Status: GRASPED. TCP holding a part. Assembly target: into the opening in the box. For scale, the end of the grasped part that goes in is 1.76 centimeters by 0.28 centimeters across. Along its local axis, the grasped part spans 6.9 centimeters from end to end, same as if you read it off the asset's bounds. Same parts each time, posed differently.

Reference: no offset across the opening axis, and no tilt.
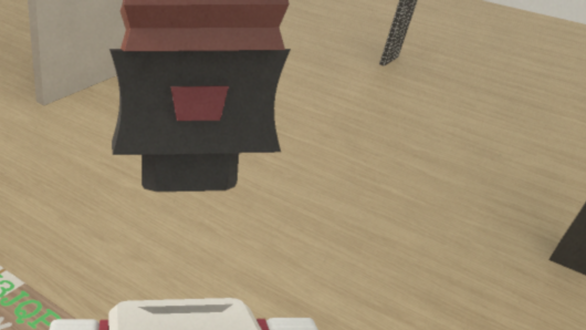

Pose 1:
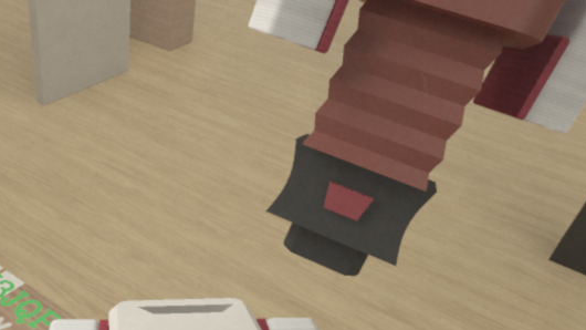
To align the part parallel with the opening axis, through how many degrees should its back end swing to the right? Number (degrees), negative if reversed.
-17
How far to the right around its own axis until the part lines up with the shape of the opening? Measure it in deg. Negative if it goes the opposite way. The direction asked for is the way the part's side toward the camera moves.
+28
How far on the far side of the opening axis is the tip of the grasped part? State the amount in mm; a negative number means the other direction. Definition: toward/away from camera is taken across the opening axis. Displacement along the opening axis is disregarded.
+22.2
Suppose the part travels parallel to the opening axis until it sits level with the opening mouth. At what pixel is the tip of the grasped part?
(316, 277)

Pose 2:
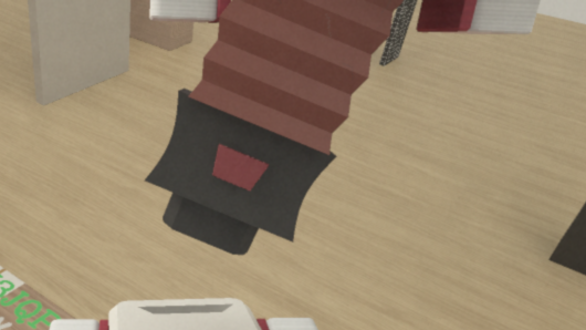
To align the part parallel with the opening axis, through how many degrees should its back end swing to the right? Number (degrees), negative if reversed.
-21
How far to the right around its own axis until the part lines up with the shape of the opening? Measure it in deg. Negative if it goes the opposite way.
+12
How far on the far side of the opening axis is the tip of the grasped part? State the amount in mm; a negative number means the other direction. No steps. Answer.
+1.2
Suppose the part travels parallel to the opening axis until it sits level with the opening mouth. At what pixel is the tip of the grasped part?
(200, 307)

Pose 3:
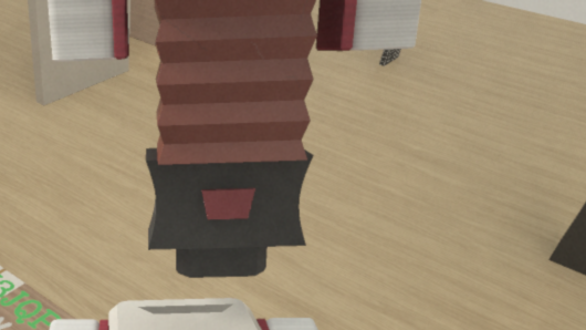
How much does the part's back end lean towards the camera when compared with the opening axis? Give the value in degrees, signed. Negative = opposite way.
-1
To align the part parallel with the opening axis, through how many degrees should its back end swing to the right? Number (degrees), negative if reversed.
+2
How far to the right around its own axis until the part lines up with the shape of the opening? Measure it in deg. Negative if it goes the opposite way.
+4
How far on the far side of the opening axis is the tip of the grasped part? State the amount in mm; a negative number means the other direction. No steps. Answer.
+1.3
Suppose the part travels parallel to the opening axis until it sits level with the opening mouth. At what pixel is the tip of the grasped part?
(219, 307)

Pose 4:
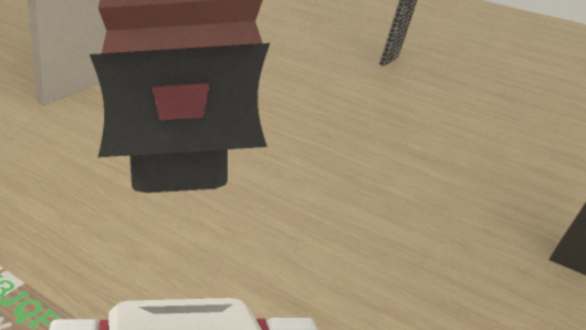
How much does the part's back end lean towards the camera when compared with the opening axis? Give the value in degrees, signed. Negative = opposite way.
-1
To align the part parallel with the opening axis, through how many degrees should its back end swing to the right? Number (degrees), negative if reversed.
+3
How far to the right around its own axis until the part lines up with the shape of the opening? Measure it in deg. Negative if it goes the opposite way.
+2
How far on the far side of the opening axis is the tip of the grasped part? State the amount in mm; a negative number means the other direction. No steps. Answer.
-0.4
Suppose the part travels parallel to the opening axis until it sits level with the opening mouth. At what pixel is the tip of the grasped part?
(177, 309)

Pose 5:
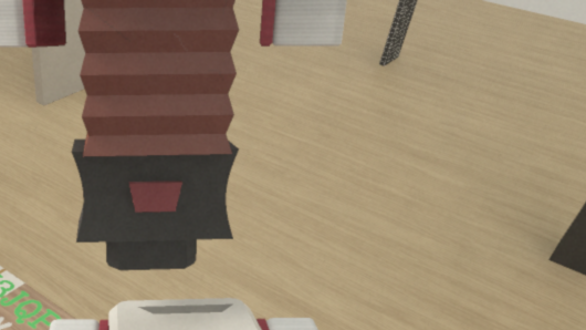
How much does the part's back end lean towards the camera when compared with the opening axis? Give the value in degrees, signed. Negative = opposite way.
0
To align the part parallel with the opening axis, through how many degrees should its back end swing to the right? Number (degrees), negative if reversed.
0
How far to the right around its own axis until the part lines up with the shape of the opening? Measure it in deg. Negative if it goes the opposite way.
0
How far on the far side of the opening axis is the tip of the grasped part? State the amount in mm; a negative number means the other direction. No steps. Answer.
+0.7
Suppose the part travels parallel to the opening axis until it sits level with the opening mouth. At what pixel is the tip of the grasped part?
(151, 307)

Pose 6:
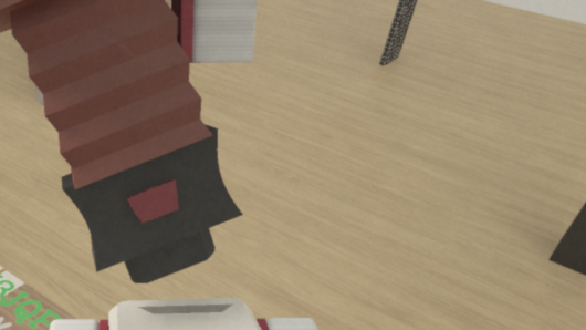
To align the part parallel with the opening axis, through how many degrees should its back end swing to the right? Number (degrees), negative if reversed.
+19
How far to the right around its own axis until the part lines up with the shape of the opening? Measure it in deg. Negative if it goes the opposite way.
-5
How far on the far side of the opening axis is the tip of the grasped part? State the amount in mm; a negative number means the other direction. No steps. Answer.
+0.7
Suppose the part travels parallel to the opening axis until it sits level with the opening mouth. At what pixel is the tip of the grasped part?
(175, 307)
